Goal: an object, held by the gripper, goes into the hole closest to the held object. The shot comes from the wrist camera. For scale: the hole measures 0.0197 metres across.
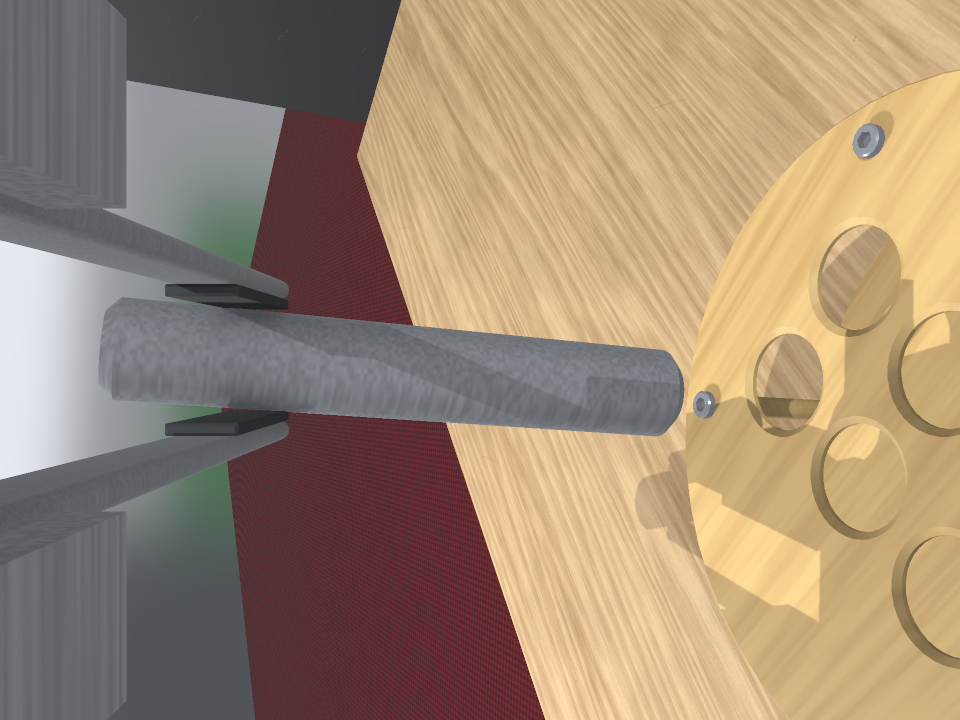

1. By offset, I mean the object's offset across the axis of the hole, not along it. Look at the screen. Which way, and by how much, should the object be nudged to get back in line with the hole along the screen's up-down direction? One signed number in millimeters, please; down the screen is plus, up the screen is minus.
-4 mm
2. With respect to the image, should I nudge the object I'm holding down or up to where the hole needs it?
up
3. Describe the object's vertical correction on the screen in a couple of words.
Move it up
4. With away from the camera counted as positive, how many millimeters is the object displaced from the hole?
-8 mm
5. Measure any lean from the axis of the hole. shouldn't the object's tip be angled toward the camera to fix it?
no
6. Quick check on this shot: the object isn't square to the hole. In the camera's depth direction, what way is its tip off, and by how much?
Toward the camera, 7.5°
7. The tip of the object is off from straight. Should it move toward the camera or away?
away
